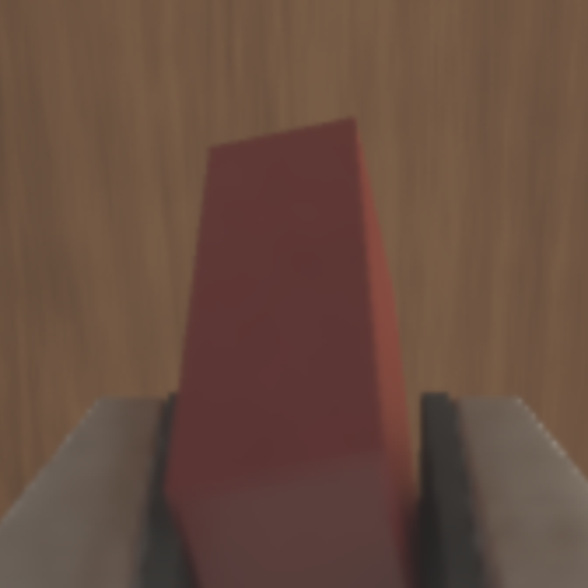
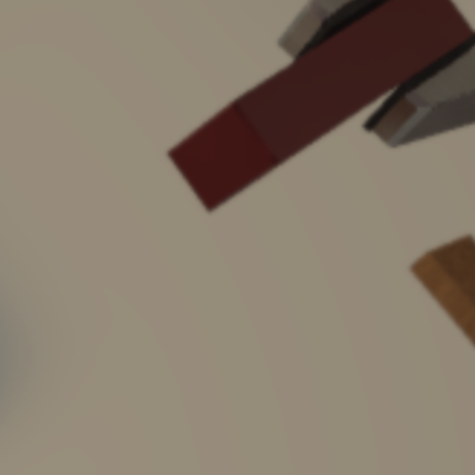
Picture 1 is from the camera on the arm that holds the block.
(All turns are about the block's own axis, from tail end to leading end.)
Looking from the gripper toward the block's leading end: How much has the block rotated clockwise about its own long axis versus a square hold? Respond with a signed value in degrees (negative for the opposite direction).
-12
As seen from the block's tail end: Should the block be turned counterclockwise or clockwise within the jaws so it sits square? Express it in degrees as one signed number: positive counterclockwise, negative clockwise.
-12
